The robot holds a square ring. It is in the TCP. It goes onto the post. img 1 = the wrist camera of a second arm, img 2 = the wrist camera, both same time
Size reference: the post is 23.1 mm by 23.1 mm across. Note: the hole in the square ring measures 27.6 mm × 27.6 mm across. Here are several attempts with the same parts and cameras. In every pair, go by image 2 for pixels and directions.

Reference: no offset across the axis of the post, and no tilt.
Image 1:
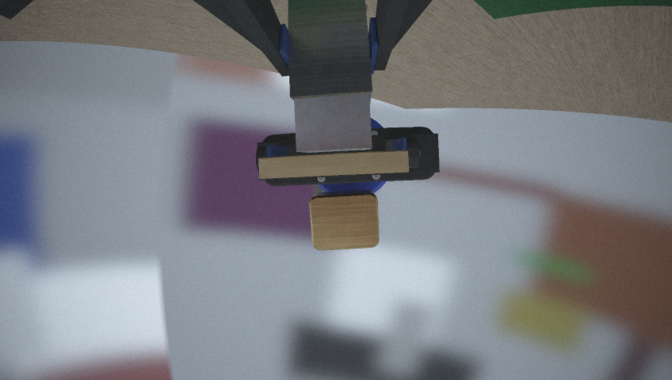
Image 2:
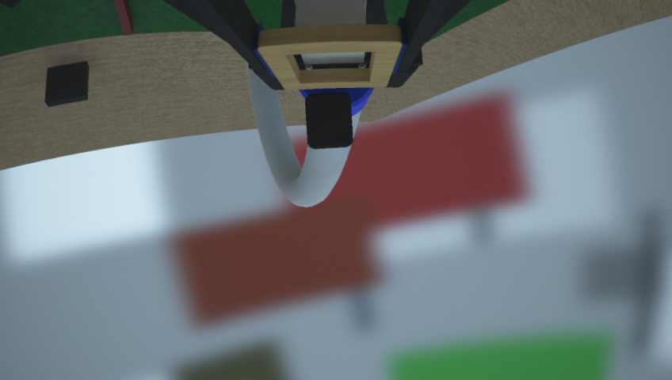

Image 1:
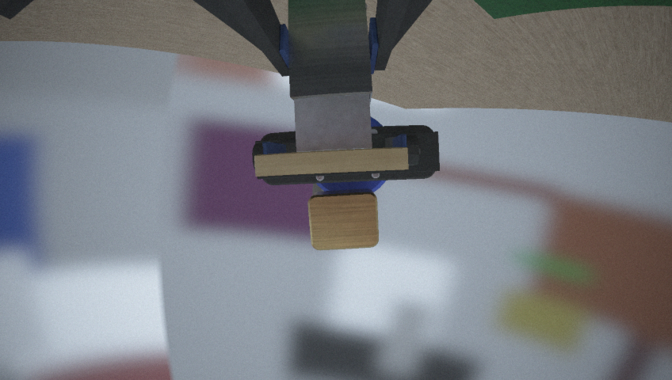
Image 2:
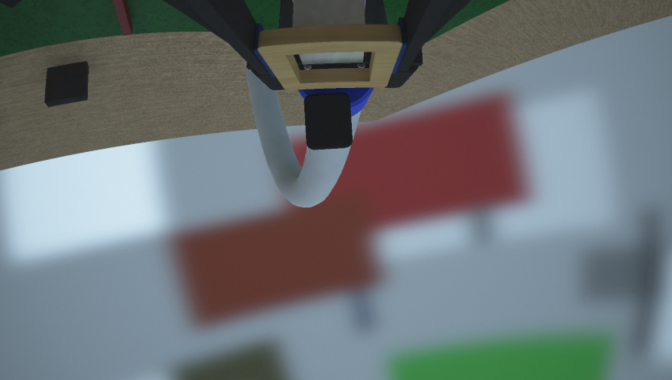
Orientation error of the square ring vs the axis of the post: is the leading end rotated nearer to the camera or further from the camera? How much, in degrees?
0 degrees
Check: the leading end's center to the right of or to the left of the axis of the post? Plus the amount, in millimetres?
right, 0.5 mm
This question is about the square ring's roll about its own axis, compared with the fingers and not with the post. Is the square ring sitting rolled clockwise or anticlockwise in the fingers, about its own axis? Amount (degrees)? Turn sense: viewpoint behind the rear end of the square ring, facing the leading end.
0 degrees
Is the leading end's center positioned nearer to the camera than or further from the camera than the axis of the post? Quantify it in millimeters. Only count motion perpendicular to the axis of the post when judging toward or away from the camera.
further, 2.2 mm
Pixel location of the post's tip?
(330, 50)
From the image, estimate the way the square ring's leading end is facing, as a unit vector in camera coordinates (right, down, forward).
[-0.02, -1.00, -0.01]
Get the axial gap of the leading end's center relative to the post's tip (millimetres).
0.4 mm

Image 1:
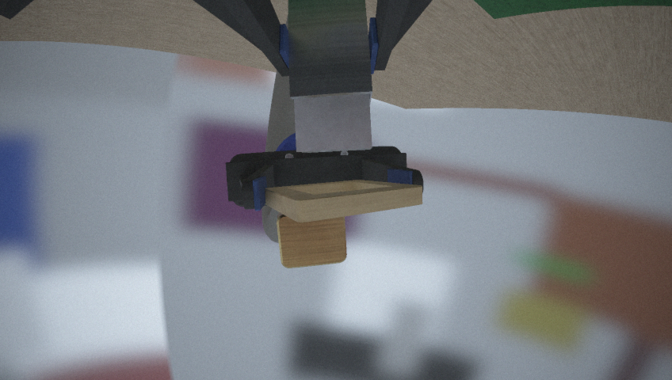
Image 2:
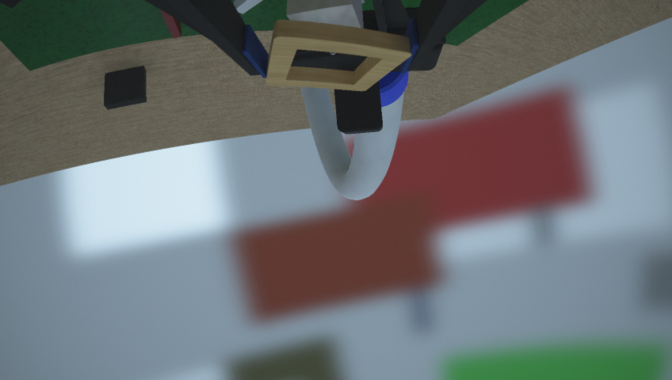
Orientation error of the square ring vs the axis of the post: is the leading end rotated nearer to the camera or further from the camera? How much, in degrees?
0 degrees
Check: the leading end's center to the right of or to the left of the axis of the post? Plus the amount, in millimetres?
right, 0.7 mm
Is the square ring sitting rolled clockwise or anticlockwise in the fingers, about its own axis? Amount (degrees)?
clockwise, 19 degrees
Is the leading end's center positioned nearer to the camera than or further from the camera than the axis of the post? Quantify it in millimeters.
nearer, 0.4 mm
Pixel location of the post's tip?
(327, 25)
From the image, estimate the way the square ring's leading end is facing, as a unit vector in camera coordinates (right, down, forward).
[-0.01, -1.00, -0.01]
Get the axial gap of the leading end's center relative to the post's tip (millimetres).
12.6 mm
